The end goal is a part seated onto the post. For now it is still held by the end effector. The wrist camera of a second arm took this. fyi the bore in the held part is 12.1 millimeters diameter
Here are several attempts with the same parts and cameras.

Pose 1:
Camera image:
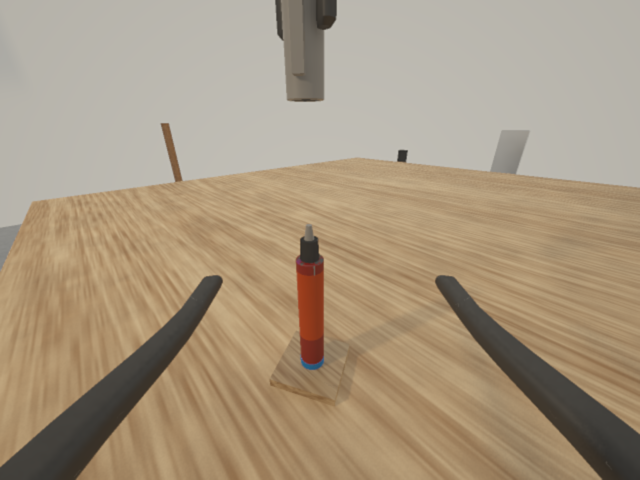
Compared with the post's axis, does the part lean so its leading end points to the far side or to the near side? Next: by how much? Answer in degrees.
0.0°

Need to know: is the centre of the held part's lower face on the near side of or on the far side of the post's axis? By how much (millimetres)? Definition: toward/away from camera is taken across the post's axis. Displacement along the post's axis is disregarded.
0 mm

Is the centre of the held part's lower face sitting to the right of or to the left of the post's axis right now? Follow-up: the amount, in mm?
0 mm

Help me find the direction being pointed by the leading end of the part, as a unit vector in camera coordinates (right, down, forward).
[0.01, 0.91, 0.42]

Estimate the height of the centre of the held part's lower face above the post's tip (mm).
56

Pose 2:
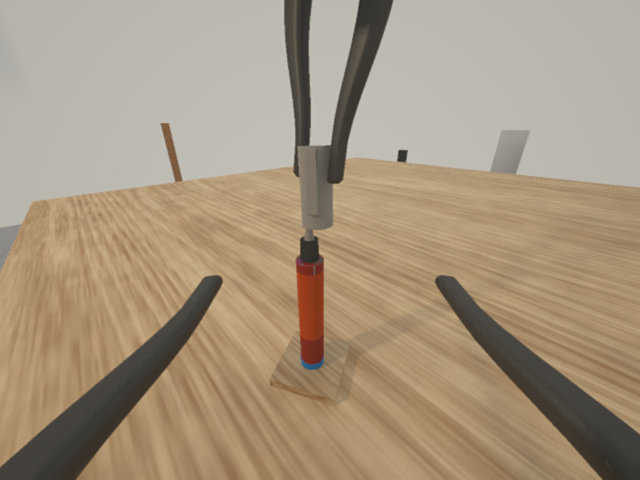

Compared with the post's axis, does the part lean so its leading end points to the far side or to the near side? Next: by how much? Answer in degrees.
5.0° to the near side

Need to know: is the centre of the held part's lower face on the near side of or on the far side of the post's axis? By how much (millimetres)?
3 mm to the near side

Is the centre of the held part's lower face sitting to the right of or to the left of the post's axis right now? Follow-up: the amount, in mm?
5 mm right

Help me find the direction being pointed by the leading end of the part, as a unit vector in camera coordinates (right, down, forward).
[0.03, 0.94, 0.34]

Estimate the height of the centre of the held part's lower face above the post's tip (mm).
1

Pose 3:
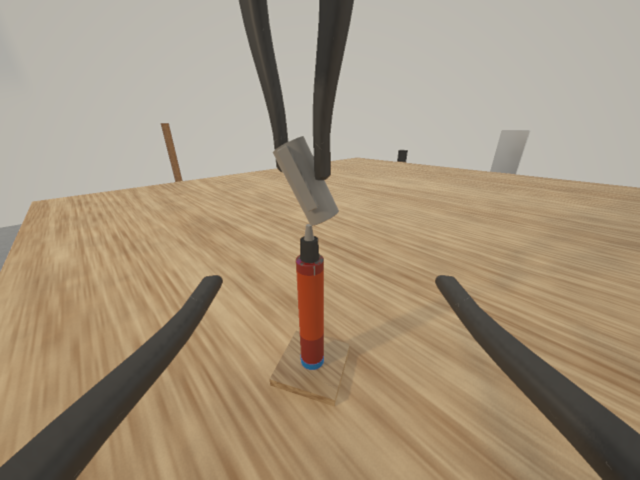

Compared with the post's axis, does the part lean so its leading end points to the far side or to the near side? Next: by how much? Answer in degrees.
8.4° to the near side

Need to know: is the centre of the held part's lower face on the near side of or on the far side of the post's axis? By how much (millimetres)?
5 mm to the near side

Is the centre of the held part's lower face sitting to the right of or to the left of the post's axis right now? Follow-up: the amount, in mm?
8 mm right

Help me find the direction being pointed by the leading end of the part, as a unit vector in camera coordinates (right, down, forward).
[0.44, 0.86, 0.26]

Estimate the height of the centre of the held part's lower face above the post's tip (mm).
5

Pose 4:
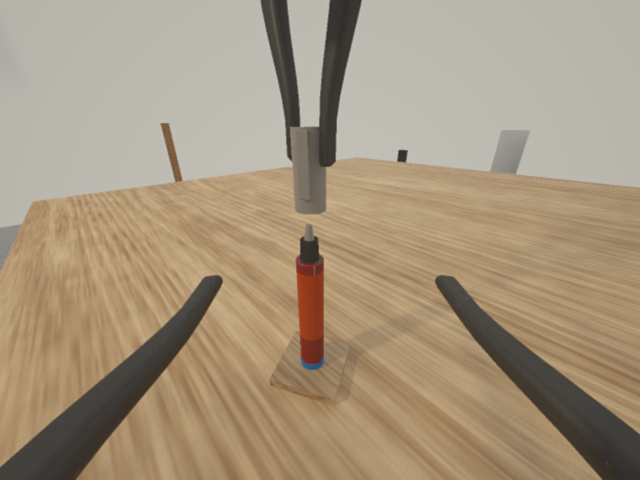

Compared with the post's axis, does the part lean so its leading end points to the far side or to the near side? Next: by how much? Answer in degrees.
1.2° to the near side

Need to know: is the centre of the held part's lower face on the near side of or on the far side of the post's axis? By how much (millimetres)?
1 mm to the near side

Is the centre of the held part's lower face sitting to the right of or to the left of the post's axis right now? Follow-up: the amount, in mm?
1 mm right

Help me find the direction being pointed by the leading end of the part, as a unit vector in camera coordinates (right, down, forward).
[0.01, 0.91, 0.40]

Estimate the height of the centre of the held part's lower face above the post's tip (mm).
8

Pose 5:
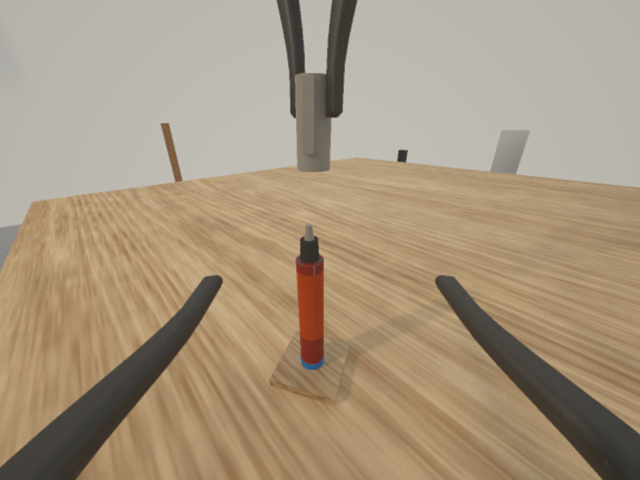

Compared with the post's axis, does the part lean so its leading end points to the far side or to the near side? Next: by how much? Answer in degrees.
1.0° to the near side

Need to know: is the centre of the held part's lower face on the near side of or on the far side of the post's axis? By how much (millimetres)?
3 mm to the far side

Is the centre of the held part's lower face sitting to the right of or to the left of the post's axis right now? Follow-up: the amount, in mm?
3 mm right

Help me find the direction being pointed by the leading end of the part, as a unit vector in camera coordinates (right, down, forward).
[-0.02, 0.91, 0.41]

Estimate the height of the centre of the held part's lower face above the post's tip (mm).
27

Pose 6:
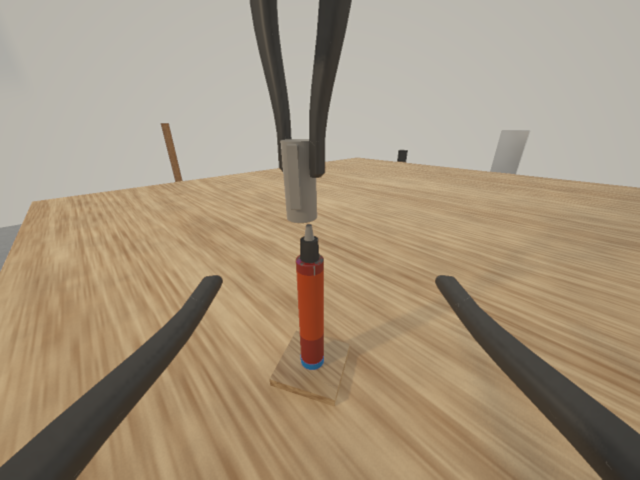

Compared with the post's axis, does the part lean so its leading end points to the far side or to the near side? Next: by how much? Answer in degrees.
0.5° to the far side

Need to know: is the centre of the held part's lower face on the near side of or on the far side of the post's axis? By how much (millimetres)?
3 mm to the far side

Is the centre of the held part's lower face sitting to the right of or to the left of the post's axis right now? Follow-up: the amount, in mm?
3 mm left

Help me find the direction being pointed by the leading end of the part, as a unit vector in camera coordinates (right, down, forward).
[0.02, 0.90, 0.43]

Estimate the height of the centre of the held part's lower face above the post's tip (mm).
3
